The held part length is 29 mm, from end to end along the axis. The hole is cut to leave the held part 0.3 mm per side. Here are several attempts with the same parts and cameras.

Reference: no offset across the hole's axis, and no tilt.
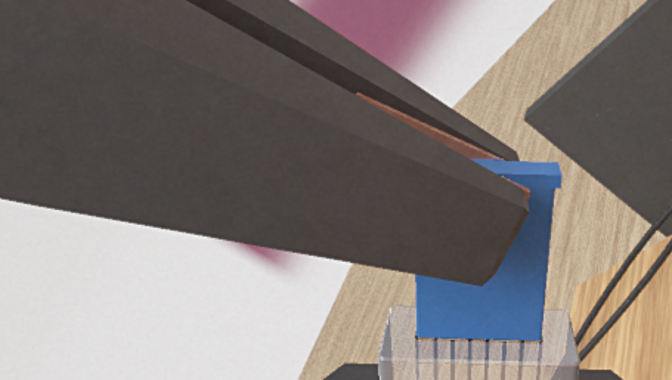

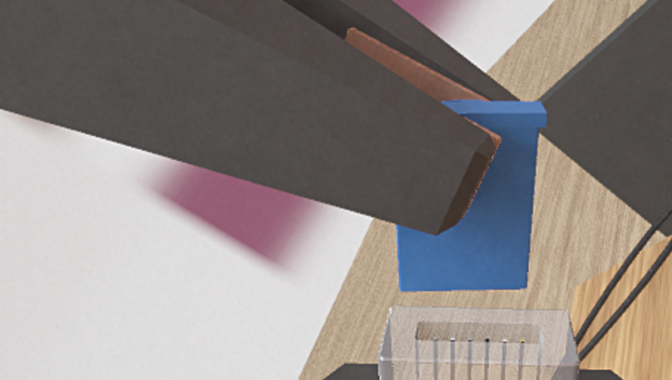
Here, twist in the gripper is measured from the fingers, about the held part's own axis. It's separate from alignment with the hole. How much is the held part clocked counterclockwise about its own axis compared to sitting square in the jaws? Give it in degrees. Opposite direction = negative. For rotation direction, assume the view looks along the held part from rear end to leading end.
19
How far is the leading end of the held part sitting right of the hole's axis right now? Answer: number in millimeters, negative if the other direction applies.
-3.0
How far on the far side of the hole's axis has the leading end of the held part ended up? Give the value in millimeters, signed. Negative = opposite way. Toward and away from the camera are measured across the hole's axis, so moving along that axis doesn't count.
1.5
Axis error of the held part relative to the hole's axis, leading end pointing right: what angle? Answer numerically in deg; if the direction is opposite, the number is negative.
0
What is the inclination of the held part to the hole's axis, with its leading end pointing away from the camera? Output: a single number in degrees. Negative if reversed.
2
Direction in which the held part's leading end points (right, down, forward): [-0.01, 0.84, 0.54]

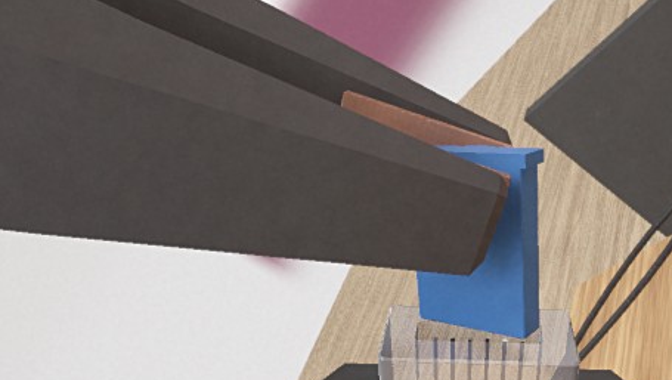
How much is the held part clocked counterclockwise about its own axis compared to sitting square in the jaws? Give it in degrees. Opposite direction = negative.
-27
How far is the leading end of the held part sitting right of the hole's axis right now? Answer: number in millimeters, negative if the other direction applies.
-0.2
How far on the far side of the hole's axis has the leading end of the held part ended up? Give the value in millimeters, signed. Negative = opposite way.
-0.1
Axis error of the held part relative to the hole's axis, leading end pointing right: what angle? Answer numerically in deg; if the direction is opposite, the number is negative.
4
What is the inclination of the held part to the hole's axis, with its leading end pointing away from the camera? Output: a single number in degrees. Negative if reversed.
-9
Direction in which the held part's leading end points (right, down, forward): [0.05, 0.93, 0.36]

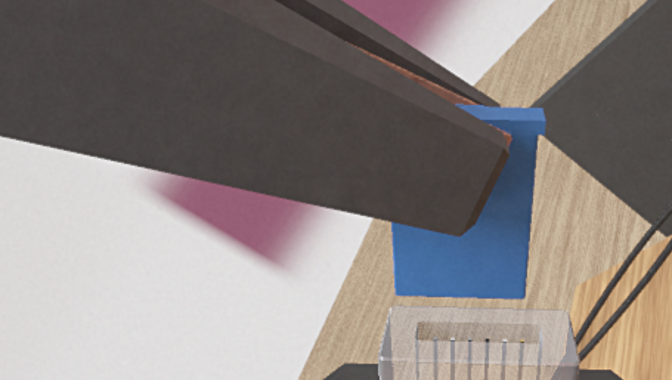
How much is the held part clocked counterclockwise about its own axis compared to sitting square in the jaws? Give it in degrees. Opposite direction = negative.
0
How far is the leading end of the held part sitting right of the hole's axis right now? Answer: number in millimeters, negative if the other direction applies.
-3.3
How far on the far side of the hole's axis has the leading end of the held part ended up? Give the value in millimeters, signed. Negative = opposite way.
-0.6
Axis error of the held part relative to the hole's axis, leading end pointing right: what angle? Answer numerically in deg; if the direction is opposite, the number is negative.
0
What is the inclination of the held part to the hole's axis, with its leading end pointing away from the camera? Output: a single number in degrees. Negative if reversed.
3
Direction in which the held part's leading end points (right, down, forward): [-0.01, 0.84, 0.55]

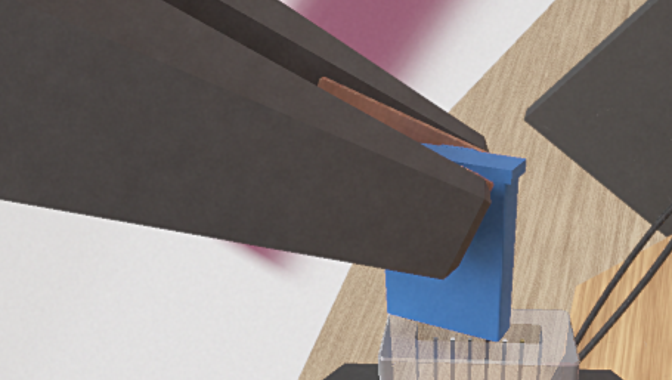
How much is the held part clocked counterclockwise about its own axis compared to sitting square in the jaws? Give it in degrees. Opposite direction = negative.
-23
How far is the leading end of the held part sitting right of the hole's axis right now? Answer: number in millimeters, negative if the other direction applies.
-5.4
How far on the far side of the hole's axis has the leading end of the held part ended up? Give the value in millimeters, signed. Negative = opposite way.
0.3
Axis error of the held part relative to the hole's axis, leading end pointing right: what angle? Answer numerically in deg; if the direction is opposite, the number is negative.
0
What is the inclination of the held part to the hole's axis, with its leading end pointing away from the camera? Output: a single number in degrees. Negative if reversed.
0
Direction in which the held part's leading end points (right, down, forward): [-0.01, 0.86, 0.50]

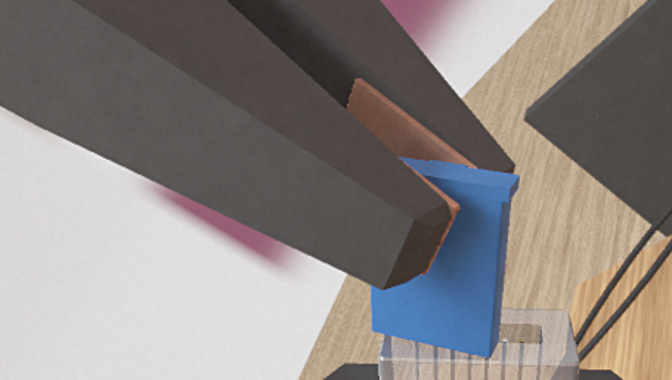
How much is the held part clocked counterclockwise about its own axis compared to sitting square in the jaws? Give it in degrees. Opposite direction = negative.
14
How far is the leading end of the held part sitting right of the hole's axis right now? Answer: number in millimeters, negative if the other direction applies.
-7.5
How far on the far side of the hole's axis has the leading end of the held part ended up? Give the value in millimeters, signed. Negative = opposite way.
-2.5
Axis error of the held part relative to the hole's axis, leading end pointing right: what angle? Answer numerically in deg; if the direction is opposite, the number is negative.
-2
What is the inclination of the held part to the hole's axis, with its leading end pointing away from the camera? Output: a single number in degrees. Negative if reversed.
1
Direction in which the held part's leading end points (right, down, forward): [-0.04, 0.86, 0.51]

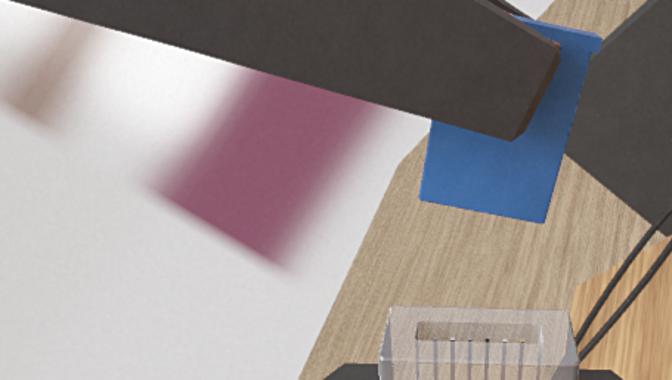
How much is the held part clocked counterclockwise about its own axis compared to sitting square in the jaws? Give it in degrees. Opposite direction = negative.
0
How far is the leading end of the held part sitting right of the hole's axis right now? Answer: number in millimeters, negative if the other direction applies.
-0.2
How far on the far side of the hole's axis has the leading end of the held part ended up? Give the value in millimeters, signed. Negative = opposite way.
7.2
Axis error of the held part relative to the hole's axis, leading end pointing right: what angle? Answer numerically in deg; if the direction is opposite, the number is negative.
-10
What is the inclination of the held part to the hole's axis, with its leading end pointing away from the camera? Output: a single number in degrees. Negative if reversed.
-1
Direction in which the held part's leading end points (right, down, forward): [-0.19, 0.85, 0.49]

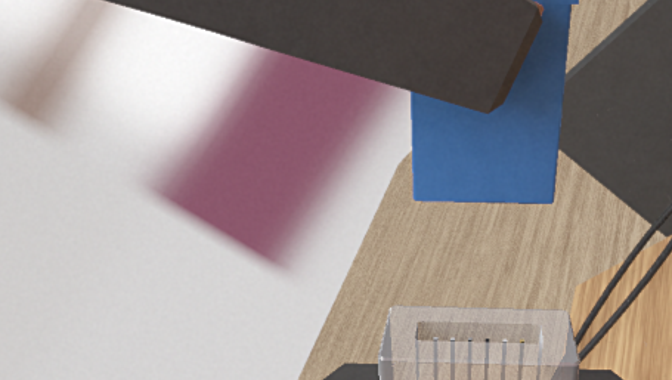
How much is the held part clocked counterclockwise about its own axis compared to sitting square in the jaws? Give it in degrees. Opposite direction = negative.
0
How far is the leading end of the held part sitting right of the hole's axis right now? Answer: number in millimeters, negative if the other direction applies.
0.0
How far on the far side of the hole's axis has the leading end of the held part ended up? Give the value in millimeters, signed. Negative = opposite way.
0.0
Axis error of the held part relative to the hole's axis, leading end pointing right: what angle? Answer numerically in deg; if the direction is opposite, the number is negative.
0
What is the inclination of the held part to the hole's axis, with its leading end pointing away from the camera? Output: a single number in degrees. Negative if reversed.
0
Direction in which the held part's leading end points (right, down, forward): [-0.01, 0.86, 0.50]
